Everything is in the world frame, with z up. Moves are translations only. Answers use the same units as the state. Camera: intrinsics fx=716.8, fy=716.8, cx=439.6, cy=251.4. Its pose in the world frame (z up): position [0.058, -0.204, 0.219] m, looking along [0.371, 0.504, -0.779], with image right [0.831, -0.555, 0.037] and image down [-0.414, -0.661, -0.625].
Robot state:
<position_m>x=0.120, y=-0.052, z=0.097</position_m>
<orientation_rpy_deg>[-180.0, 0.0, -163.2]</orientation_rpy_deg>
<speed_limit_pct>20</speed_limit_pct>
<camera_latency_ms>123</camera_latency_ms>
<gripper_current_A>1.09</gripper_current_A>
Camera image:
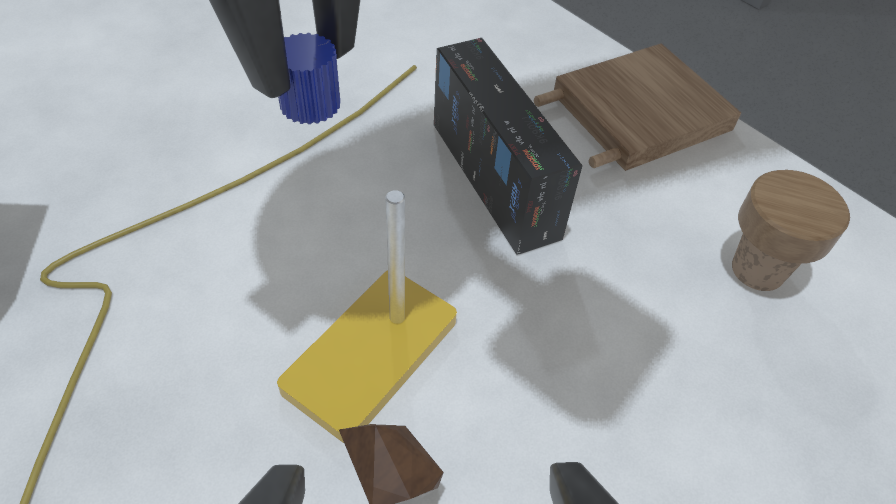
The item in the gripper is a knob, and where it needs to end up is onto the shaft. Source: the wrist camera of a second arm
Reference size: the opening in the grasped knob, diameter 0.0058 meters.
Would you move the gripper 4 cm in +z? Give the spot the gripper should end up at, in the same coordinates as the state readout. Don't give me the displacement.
x=0.120, y=-0.052, z=0.137
